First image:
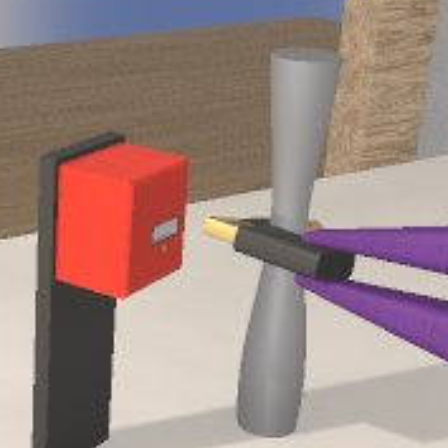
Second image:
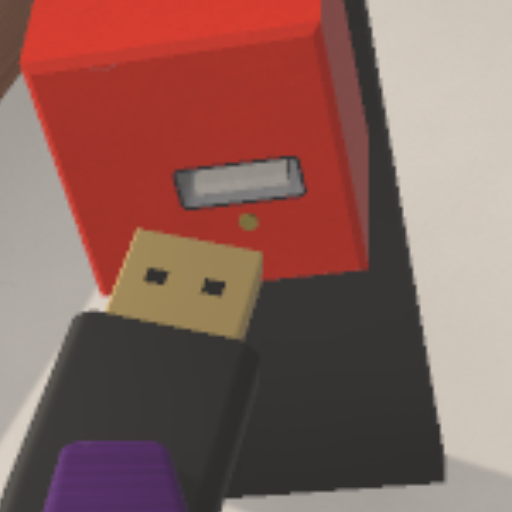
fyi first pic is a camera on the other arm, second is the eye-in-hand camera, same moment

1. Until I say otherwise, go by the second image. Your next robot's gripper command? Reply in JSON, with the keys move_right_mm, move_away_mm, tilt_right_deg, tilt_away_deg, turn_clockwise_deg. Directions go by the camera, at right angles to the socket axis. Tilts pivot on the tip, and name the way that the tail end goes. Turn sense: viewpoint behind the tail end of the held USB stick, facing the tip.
{"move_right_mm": 3.2, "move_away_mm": 5.4, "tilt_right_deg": 10, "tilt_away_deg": -3, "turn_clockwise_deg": -14}

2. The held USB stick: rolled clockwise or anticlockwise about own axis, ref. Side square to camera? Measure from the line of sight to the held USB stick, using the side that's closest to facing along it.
Anticlockwise

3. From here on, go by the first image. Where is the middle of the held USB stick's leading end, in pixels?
x=217, y=225

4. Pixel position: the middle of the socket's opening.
x=165, y=230

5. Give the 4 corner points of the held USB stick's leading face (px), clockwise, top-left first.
x=205, y=216, x=233, y=217, x=229, y=233, x=201, y=233

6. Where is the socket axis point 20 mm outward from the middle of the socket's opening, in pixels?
x=229, y=247

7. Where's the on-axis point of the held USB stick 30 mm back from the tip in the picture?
x=311, y=258

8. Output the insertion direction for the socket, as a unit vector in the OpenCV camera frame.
[-0.78, -0.25, 0.58]

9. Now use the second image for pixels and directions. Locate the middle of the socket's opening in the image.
x=239, y=183

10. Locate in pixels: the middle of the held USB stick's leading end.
x=199, y=255

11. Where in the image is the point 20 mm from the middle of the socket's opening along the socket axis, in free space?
x=228, y=322

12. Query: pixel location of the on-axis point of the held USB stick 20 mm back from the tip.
x=142, y=417

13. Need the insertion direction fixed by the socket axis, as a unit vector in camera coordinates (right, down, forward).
[0.11, -0.71, 0.70]

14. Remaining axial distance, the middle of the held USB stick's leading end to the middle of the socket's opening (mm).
16.8 mm

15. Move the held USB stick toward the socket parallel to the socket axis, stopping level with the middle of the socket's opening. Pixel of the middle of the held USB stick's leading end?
x=210, y=140

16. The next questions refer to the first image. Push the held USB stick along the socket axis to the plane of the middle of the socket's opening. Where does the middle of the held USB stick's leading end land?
x=163, y=211
